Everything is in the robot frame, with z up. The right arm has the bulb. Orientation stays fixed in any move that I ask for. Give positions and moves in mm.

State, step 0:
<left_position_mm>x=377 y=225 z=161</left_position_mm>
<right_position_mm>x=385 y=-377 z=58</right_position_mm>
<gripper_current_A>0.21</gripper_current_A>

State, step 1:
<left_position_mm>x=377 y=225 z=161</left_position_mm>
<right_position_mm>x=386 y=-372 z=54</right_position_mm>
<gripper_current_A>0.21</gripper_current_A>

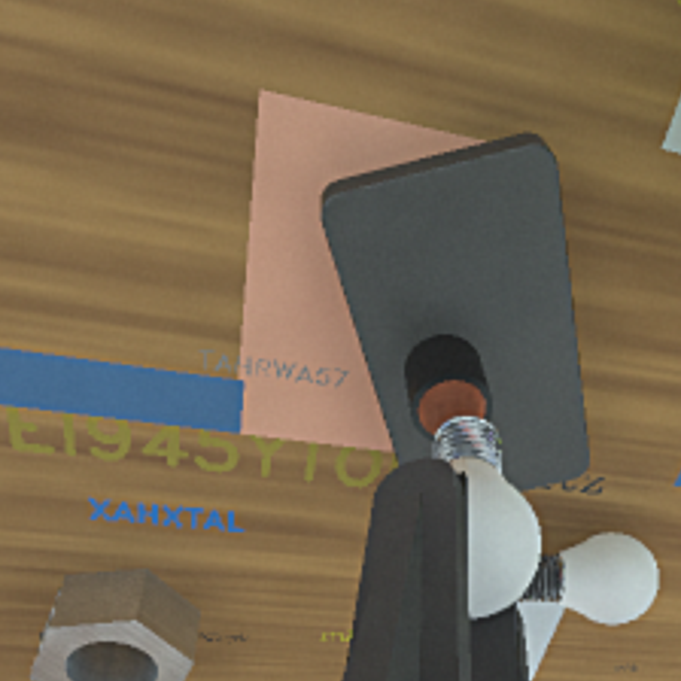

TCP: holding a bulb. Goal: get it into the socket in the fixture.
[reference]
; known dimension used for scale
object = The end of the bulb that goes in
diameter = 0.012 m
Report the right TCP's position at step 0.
x=385 y=-377 z=58

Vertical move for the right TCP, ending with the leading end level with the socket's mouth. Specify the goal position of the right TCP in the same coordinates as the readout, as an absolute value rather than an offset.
x=386 y=-372 z=45
